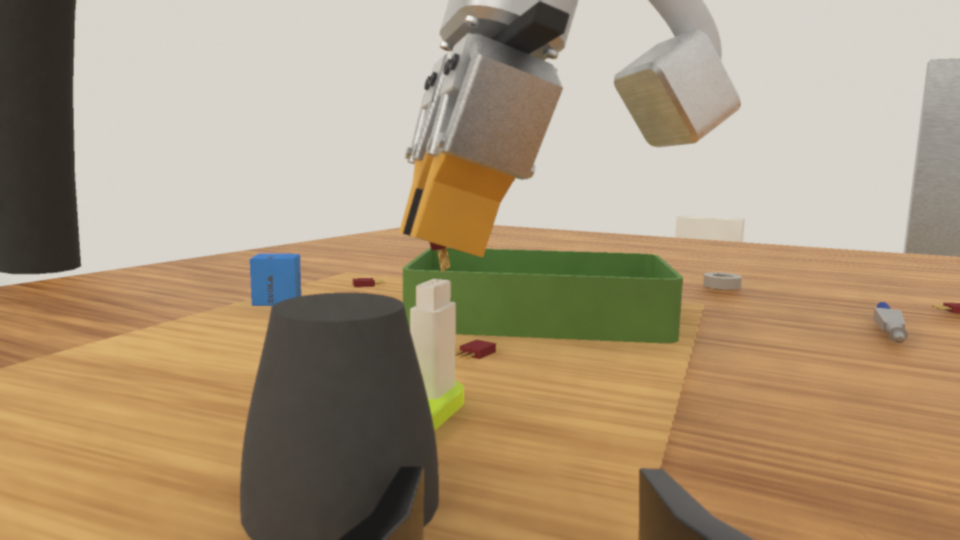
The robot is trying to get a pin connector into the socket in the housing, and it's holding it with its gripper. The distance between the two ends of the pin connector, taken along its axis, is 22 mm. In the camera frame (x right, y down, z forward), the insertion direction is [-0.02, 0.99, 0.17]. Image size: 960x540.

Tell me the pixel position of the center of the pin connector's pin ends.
(445, 269)
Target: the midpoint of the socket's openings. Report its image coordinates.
(433, 282)
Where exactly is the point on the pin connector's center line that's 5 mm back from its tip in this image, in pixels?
(443, 254)
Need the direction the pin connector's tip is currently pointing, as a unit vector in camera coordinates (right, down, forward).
[0.16, 0.98, 0.15]
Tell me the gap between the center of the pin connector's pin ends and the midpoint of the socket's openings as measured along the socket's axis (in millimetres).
7.3
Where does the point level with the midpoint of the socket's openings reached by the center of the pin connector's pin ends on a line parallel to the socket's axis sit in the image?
(445, 290)
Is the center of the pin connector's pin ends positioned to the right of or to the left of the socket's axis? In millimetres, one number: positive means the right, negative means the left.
4.2
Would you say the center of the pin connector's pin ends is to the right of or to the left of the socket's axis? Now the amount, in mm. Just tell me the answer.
4.2 mm right
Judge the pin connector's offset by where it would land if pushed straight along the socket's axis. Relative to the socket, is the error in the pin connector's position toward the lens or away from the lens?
Toward the lens
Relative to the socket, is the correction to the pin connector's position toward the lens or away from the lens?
Away from the lens
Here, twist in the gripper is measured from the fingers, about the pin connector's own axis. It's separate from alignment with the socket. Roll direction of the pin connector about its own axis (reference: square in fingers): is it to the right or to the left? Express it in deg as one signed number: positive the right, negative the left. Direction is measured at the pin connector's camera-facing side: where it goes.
-29
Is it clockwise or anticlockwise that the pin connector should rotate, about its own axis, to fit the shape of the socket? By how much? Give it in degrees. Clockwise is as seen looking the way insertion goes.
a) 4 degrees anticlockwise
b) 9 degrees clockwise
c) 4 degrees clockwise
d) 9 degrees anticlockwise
b
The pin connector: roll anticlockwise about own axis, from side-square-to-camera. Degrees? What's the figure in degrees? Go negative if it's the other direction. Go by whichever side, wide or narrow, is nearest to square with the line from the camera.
-16
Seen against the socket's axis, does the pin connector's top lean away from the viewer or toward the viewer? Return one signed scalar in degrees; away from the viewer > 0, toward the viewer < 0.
2
